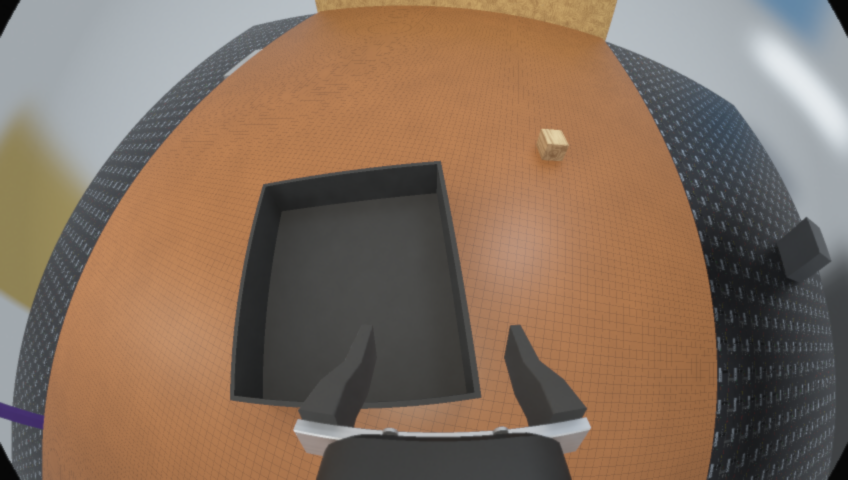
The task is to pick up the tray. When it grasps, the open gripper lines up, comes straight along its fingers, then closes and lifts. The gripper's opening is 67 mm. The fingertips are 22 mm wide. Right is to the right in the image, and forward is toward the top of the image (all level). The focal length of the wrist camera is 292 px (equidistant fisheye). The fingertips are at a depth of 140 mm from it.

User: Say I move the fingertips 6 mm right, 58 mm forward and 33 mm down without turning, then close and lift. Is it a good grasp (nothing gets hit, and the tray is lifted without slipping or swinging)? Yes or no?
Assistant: No

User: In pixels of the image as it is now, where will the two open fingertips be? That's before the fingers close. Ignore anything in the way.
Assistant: (397, 267) and (495, 267)

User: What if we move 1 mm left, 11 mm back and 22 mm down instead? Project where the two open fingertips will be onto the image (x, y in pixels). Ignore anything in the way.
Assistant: (379, 367) and (497, 367)

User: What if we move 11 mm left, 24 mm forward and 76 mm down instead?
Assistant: (380, 329) and (467, 330)

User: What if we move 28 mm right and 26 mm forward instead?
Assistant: (430, 294) and (549, 291)

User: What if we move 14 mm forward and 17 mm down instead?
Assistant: (381, 323) and (497, 323)

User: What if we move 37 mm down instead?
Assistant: (385, 352) and (492, 353)

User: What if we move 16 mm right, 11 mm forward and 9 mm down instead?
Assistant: (409, 327) and (529, 324)

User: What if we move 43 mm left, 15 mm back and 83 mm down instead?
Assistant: (340, 377) and (425, 382)

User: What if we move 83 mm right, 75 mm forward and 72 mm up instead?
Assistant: (551, 127) and (659, 145)
